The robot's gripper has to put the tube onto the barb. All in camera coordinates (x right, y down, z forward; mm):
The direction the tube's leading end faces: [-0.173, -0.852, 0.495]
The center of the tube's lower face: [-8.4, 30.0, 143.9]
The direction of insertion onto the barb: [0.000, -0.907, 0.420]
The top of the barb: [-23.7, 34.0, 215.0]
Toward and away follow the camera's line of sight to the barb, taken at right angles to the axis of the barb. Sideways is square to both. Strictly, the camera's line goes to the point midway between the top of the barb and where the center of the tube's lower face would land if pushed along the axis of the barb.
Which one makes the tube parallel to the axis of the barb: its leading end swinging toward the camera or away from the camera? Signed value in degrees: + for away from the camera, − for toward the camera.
-6
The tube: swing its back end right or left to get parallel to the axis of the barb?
Left
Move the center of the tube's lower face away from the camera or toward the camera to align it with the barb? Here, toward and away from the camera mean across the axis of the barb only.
Away
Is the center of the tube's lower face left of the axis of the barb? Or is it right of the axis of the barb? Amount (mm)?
9.2 mm right
